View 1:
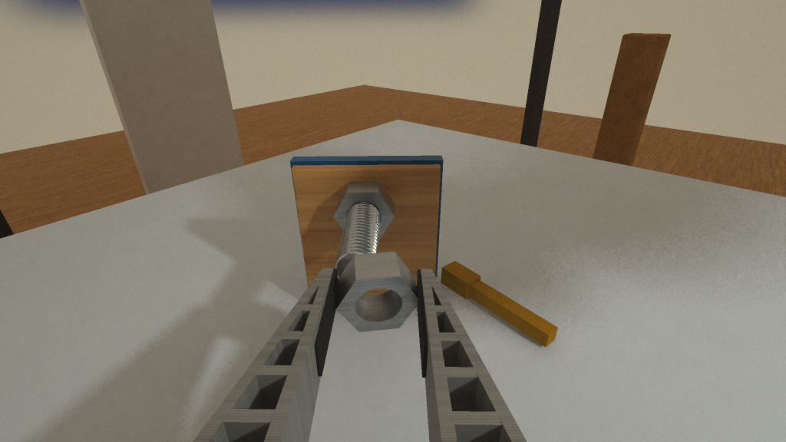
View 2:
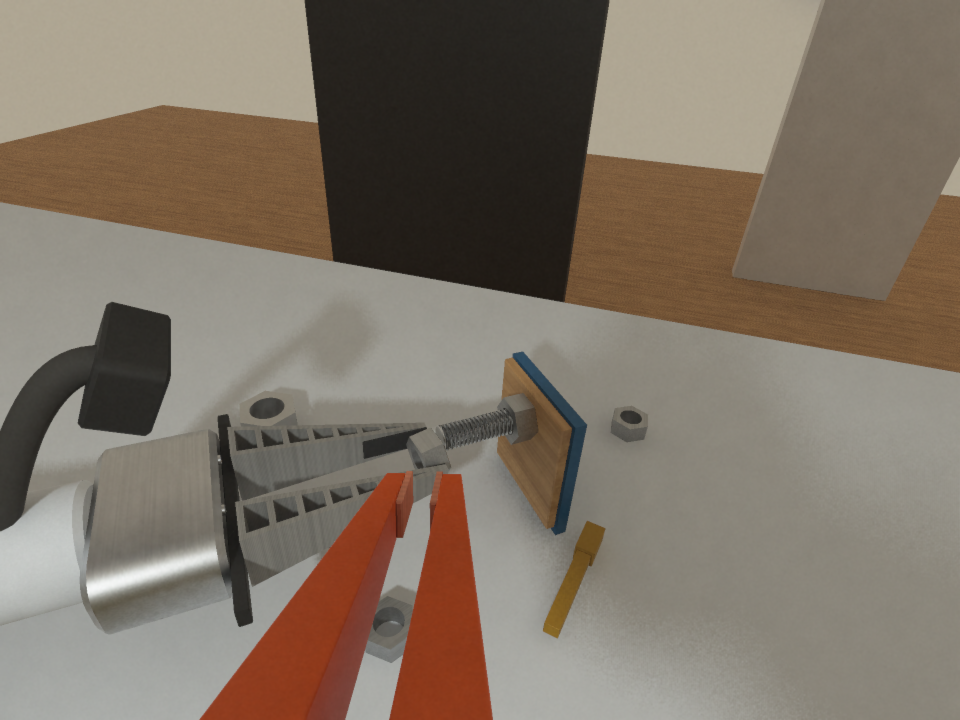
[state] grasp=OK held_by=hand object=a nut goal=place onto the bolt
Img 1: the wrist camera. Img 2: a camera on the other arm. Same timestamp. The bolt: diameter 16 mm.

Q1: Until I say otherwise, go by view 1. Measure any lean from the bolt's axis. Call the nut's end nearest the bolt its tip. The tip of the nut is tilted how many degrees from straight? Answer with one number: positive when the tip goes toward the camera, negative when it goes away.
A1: +5°
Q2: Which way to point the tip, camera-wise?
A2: Away from the camera.
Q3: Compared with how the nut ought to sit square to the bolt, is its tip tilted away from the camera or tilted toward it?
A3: Toward it
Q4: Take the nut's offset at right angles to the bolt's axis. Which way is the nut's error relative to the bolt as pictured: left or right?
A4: Right
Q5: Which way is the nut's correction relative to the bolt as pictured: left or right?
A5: Left
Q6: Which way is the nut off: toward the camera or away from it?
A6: Away from the camera, 0.8 mm.
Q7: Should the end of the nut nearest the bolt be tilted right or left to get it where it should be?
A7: right
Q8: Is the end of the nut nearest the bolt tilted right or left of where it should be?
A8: left
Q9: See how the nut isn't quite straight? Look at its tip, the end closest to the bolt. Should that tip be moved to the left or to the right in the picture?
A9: Right
